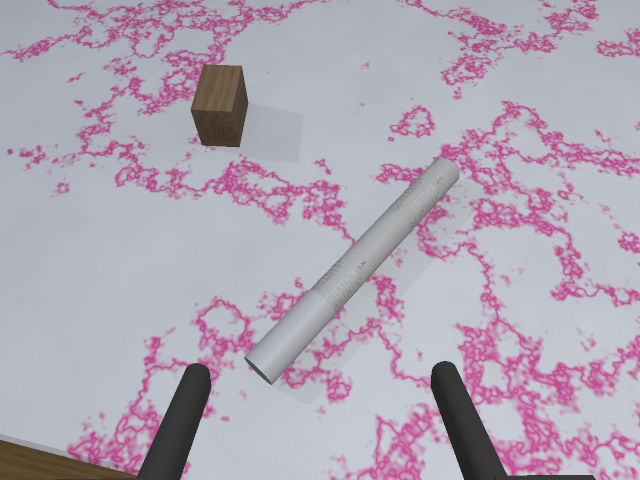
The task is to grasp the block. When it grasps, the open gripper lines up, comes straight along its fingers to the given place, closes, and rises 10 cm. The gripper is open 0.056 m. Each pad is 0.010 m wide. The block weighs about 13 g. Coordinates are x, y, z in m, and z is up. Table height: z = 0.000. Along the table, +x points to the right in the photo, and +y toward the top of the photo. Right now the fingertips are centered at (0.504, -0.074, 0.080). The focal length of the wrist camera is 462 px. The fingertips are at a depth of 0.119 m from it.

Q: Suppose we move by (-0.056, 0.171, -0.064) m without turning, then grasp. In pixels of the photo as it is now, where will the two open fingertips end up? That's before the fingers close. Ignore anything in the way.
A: (172, 98) and (271, 98)

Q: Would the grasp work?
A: Yes.
